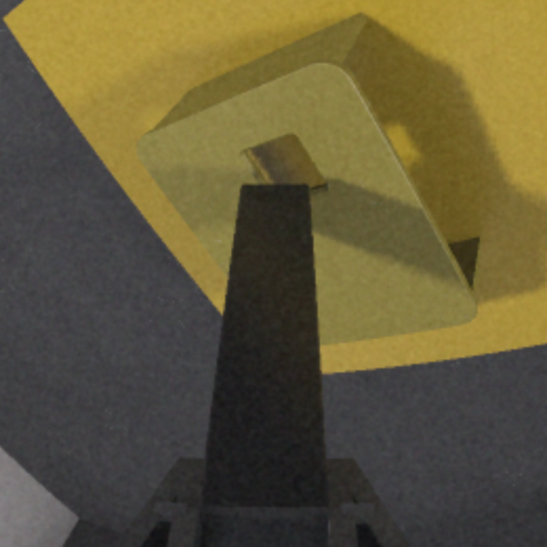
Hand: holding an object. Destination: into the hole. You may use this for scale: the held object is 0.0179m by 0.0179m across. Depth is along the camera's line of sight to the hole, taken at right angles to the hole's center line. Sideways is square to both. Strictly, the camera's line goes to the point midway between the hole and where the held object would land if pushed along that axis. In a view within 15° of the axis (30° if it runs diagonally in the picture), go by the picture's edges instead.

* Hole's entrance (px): (283, 170)
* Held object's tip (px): (275, 213)
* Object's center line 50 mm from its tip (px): (271, 344)
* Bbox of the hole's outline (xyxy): [241, 135, 326, 202]
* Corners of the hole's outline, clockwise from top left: (241, 153), (293, 135), (326, 187), (274, 202)
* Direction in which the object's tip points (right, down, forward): [0.01, -0.39, 0.92]
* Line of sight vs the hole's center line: 42 degrees
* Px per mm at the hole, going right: 3.6
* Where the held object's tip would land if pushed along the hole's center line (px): (291, 184)
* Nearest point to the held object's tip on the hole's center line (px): (267, 199)
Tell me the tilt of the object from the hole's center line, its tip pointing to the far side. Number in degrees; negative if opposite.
18
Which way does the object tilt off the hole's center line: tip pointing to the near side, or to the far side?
Far side
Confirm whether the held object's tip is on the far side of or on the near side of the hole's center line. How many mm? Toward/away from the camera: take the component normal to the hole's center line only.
Far side, 3.0 mm
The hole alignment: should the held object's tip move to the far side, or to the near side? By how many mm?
Near side, 3.0 mm
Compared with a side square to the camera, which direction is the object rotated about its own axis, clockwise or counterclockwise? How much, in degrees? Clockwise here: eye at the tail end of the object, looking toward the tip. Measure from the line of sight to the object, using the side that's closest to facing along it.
Counterclockwise, 3 degrees
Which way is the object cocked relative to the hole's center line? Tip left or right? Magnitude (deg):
Left, 13 degrees
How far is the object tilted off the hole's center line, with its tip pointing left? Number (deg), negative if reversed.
13
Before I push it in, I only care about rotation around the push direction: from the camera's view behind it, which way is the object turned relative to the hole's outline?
Clockwise
